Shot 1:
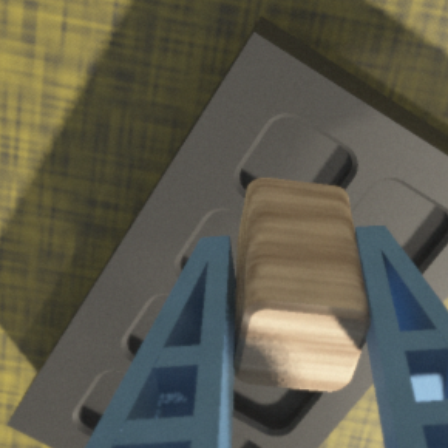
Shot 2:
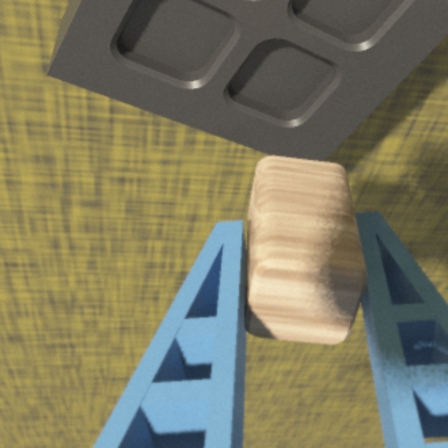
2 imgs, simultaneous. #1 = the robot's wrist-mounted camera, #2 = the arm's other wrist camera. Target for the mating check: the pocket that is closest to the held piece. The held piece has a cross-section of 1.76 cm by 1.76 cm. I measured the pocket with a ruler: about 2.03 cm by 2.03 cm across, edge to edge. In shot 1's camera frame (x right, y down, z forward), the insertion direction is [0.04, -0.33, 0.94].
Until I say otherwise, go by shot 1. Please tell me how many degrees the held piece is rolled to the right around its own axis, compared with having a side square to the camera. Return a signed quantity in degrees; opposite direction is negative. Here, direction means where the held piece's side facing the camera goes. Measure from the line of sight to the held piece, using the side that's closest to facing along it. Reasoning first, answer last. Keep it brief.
Across its tip, its midline runs from (246, 213) to (335, 223)
Square to the camera, that would run from (246, 220) to (336, 215)
So it's rolled about 13° to the right
Final answer: 13

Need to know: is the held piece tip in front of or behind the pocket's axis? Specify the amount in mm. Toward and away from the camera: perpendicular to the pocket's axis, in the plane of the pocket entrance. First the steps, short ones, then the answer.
Shot 1: tip at (291, 218), pocket at (295, 172)
Shot 2: tip at (296, 193), pocket at (282, 86)
Let g be the gap along the axis, d the offset away from shot 1's camera, and s the offset to the right in shot 1
s ≈ -0.2 mm
In shot 1 it looks 8.0 mm out along the axis: 0.38 g + 0.92 d = 8.0
In shot 2 it looks 21.2 mm out along the axis: 0.67 g - 0.73 d - 0.12 s = 21.2
Solving: g = 28.3 mm, d = -3.0 mm
Final answer: 3.0 mm in front

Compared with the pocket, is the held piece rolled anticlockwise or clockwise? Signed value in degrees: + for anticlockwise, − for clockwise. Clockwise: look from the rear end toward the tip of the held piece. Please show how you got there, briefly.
Across its tip, its midline runs from (246, 213) to (335, 223)
Matched to the pocket, that would run from (253, 199) to (328, 235)
So it's rolled about 23° anticlockwise
Final answer: 23

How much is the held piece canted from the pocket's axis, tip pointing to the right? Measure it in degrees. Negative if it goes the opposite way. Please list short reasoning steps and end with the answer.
Tip at (291, 218)
20 mm back along its center line: (297, 304)
If it were straight, that would be at (287, 278)
The difference has a component of 11.0 px to the right
At about 6.7 px/mm, that's 11.0 / 6.7 = 1.6 mm
Its rear end leans asin(1.6 / 20) = 5° that way, so its tip points to the left
Final answer: -5

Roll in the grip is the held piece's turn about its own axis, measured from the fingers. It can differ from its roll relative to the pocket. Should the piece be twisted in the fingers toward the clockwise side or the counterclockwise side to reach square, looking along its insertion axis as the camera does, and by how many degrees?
the counterclockwise side, 13 degrees

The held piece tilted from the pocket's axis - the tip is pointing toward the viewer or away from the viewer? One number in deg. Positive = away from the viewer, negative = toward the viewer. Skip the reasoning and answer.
-14

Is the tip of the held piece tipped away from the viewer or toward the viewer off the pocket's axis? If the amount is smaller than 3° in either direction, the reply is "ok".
toward
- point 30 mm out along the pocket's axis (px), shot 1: (291, 238)
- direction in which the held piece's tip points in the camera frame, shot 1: [-0.03, -0.55, 0.83]
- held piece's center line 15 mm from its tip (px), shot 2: (300, 246)
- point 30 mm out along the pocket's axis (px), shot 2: (297, 190)
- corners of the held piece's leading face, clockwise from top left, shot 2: (262, 155), (344, 165), (327, 227), (250, 219)
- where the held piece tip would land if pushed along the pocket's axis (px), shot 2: (282, 96)
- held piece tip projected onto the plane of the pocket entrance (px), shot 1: (295, 159)
